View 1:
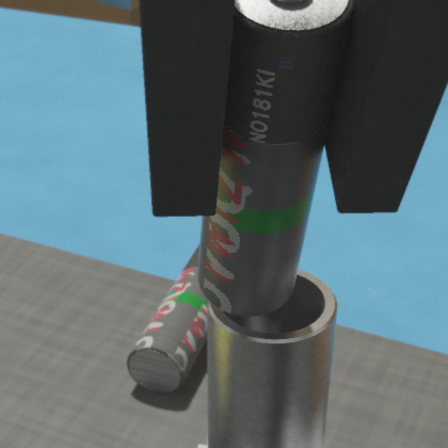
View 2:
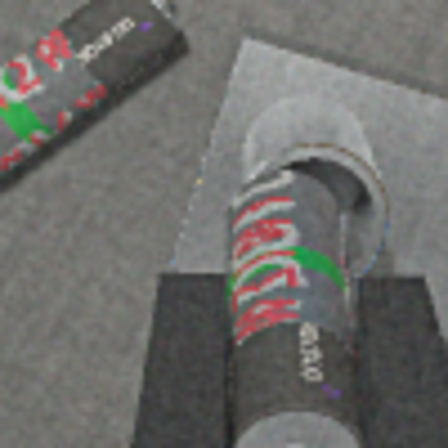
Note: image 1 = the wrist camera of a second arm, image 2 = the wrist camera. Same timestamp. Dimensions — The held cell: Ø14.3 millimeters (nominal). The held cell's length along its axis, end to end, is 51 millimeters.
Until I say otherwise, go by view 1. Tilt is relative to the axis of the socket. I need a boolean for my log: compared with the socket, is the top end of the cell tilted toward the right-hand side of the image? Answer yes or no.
yes
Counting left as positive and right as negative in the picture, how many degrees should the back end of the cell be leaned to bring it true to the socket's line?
4°
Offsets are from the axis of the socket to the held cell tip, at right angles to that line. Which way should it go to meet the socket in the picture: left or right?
Right
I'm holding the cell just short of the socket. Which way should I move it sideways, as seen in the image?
Right.
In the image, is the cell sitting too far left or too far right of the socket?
Left
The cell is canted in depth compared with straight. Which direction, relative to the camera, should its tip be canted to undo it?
Toward the camera
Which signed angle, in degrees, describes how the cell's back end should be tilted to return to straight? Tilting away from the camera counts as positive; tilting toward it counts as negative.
+17°
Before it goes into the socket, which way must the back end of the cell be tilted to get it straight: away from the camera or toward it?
The back end must be tilted 17° away from the camera.
